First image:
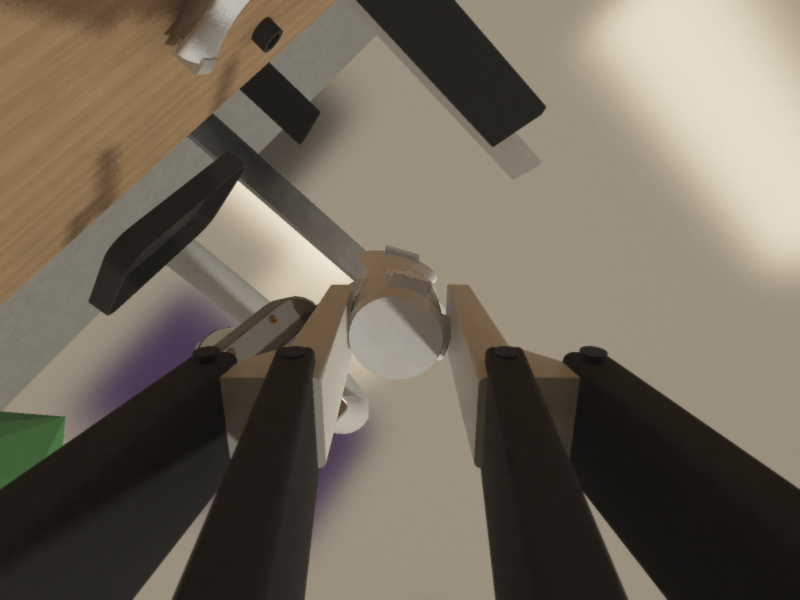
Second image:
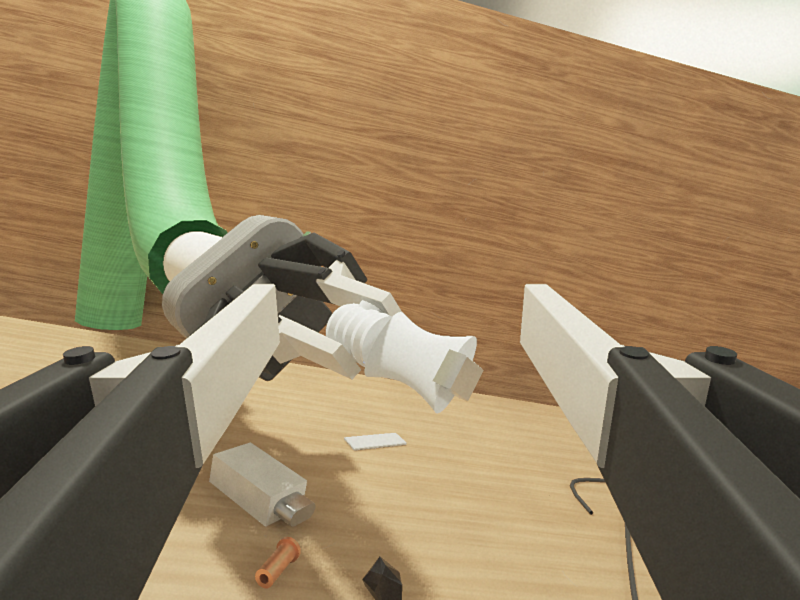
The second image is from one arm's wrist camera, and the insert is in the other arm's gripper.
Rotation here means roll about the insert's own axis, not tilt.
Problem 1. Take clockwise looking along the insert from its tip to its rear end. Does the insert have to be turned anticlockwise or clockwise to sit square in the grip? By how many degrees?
clockwise, 17 degrees
